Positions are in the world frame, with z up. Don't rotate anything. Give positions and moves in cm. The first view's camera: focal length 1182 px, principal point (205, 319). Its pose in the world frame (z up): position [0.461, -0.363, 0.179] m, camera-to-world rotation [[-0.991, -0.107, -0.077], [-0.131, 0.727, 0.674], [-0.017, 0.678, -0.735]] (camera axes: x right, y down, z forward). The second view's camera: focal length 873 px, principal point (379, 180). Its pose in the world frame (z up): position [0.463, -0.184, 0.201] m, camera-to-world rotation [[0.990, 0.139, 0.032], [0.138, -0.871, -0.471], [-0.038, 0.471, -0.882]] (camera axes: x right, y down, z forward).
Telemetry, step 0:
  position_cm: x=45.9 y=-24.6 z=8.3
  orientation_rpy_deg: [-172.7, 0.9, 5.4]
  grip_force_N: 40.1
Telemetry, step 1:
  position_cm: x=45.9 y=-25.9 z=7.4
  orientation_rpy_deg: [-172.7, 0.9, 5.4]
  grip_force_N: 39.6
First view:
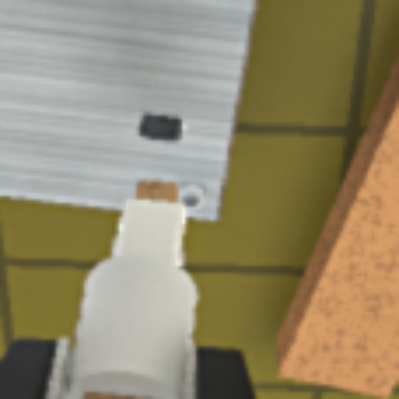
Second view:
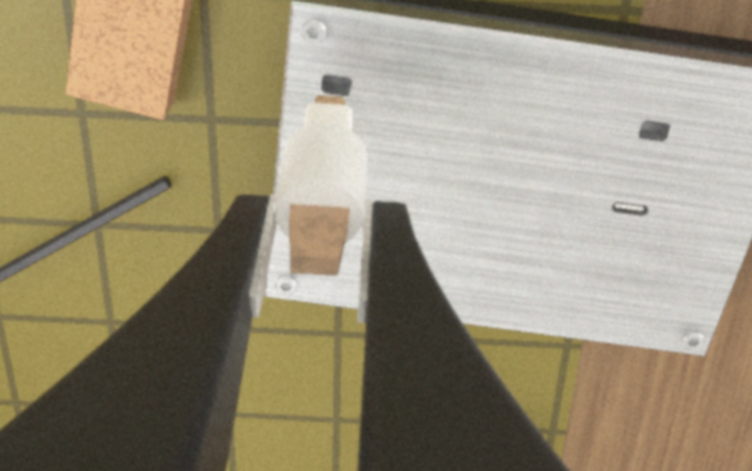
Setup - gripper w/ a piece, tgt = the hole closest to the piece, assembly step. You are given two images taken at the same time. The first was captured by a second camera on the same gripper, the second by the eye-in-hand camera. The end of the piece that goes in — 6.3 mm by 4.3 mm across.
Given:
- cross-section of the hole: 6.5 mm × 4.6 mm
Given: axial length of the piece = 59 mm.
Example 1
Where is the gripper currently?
x=45.9 y=-25.9 z=7.4
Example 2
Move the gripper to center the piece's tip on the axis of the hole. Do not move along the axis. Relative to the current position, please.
x=0.0 y=-0.2 z=0.0
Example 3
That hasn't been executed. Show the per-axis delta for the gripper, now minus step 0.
x=0.0 y=-1.3 z=-0.9
